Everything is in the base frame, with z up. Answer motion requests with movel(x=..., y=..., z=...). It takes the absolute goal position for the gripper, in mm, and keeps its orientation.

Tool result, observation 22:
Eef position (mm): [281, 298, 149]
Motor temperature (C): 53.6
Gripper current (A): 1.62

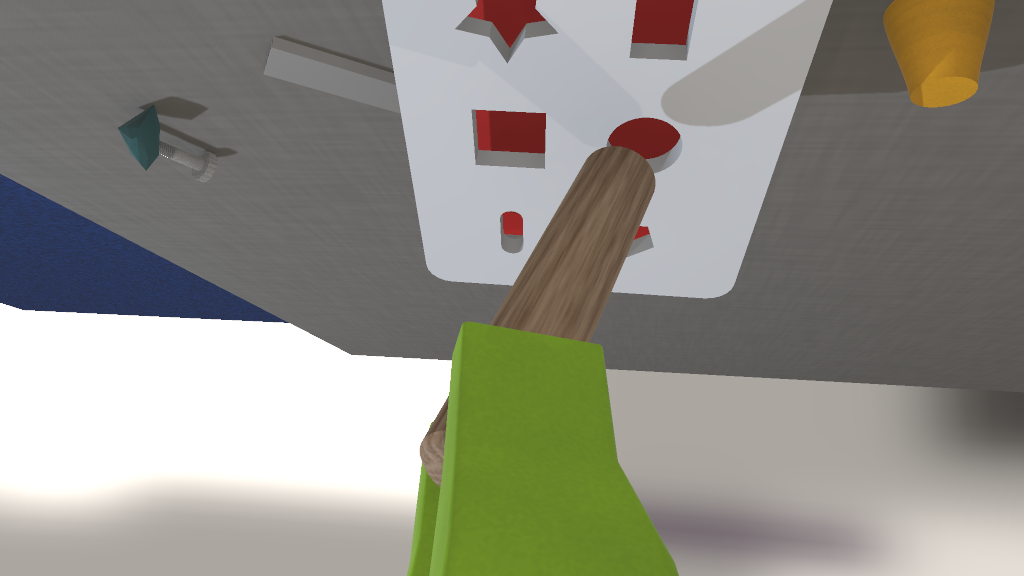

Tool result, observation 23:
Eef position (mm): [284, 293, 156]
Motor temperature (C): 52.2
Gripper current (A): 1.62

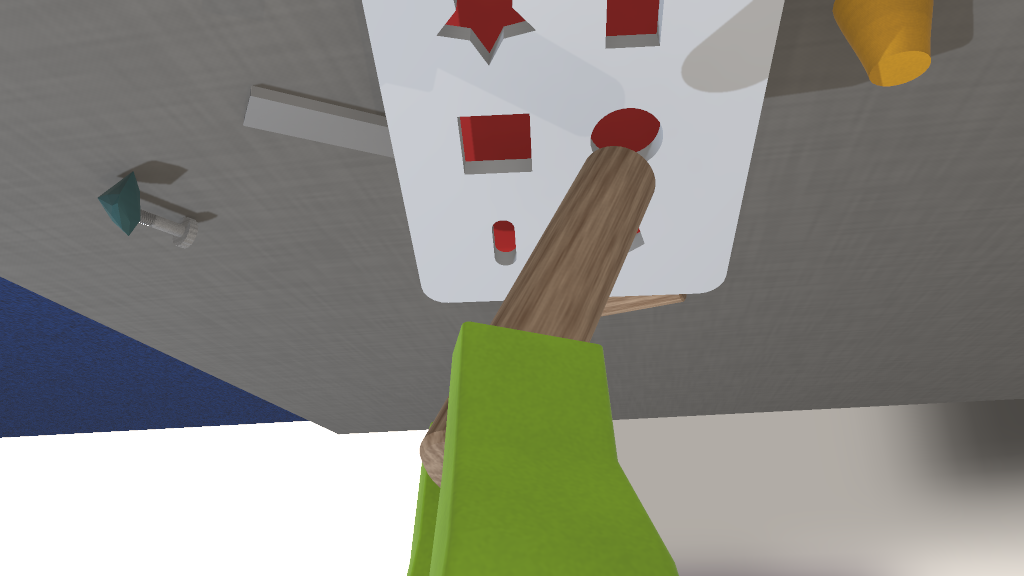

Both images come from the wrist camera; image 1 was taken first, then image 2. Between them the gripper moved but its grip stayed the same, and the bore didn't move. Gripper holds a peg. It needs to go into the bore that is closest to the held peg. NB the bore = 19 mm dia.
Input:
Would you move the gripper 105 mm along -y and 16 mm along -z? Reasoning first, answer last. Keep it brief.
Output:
Now at [284, 293, 156]
Move by [0, -105, -16]
x: 284 + 0 = 284
y: 293 - 105 = 188
z: 156 - 16 = 140
Answer: movel(x=284, y=188, z=140)

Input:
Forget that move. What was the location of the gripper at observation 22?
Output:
[281, 298, 149]
